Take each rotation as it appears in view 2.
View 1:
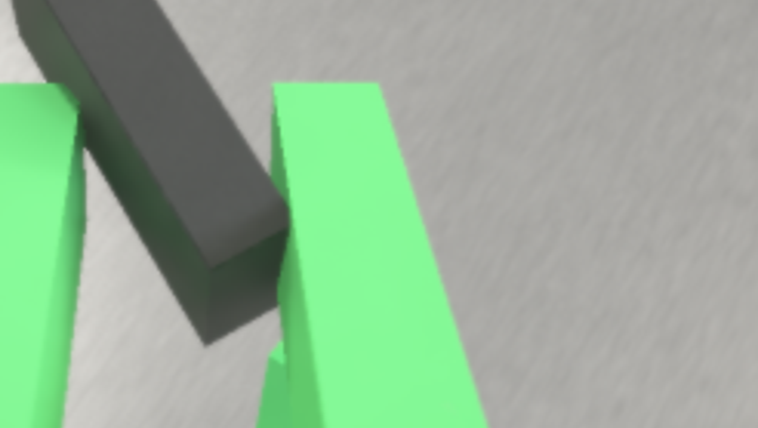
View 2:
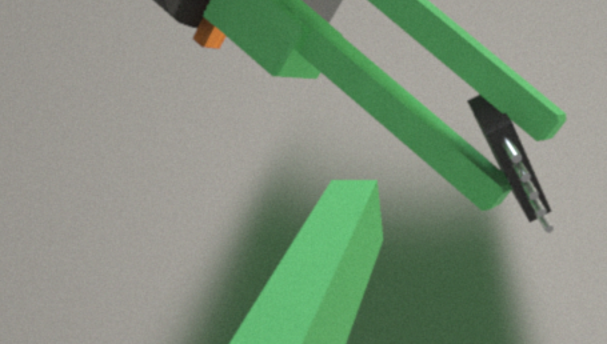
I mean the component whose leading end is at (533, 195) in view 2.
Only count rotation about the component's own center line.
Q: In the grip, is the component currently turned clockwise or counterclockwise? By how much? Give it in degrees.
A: 30° clockwise
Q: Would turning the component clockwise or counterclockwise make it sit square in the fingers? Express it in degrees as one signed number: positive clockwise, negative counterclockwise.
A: -30
